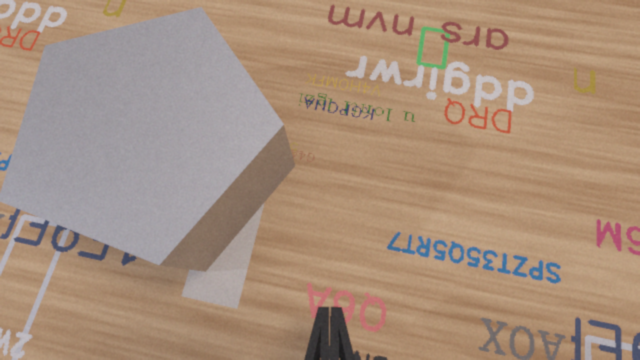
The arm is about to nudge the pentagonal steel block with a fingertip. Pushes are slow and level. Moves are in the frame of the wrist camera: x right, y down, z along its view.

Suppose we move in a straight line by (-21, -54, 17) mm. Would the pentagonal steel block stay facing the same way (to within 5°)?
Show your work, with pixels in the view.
The push goes from (329, 319) to (265, 135).
In the view, it goes mostly up.
The center of mass is at (165, 144).
The push's line passes right of the center of mass.
Pushing up, right of the center of mass, turns it counterclockwise.
Answer: No

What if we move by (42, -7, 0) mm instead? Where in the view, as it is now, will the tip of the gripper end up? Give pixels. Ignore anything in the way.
(476, 295)

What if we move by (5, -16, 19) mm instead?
(343, 251)

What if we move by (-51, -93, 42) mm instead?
(197, 47)

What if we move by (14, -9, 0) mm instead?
(380, 289)

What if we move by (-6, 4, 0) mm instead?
(309, 332)
